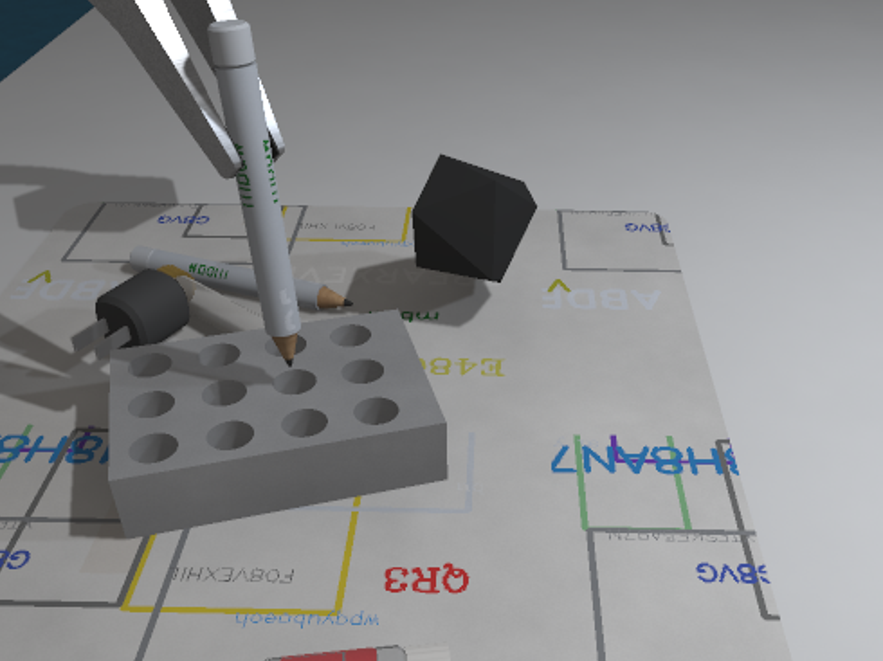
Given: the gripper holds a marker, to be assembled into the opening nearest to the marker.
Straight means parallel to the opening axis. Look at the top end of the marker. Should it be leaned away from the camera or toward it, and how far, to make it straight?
Toward the camera, 5 degrees

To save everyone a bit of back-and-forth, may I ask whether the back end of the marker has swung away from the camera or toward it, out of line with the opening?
Away

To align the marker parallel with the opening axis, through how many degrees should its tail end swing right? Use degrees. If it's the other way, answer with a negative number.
2

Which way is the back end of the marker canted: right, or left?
It's canted left.

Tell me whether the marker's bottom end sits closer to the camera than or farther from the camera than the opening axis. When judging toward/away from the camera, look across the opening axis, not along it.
closer
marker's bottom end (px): (290, 366)
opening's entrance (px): (294, 381)
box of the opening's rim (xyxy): [272, 369, 316, 394]
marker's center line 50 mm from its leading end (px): (266, 238)
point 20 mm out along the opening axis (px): (288, 336)
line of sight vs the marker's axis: 61°
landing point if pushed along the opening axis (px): (292, 385)
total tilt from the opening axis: 6°
